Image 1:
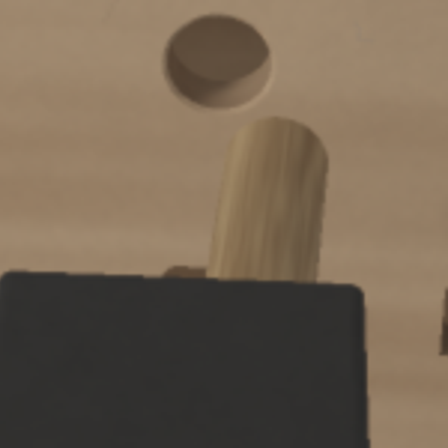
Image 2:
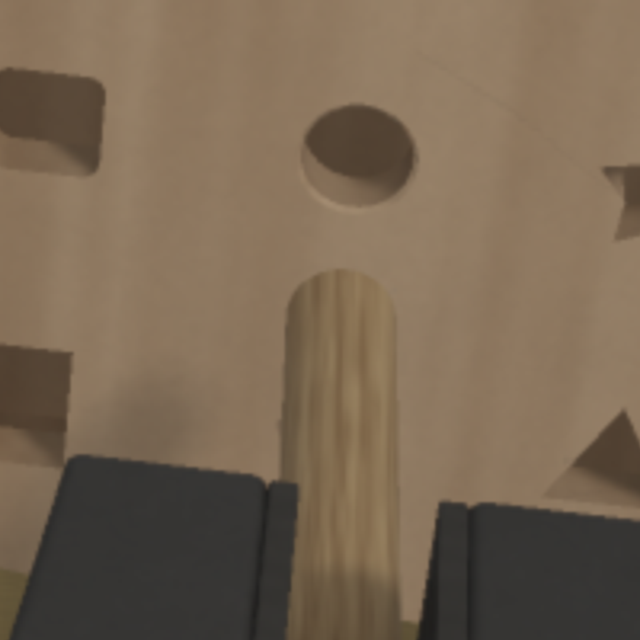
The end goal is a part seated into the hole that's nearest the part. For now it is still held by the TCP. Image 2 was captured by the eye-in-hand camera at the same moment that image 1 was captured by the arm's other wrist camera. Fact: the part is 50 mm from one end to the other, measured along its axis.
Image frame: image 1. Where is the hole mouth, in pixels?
(219, 64)
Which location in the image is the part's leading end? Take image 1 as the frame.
(276, 163)
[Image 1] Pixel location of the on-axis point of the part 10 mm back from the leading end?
(265, 248)
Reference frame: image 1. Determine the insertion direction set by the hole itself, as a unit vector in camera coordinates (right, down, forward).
[0.05, -0.55, 0.84]
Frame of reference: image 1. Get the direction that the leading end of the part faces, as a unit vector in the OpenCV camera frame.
[0.08, -0.53, 0.84]
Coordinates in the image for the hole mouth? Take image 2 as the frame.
(357, 159)
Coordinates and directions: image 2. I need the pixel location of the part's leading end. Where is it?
(340, 318)
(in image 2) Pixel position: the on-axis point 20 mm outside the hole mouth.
(348, 334)
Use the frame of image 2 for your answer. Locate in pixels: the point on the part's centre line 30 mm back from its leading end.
(337, 615)
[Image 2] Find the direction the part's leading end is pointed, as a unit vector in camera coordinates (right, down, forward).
[-0.01, -0.52, 0.86]
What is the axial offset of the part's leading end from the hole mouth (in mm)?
11.6 mm
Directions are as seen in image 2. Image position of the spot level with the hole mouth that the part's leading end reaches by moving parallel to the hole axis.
(346, 218)
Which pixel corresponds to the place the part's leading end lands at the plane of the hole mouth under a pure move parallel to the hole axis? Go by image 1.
(282, 70)
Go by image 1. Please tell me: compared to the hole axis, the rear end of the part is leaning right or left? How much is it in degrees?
left, 2 deg
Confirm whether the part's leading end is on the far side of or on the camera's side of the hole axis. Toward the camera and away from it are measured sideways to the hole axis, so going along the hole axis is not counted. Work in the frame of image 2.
far side
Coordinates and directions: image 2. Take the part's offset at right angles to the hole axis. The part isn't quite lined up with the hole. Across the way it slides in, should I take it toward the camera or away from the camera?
toward
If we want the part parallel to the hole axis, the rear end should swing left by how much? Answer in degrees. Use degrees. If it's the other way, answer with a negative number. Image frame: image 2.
1
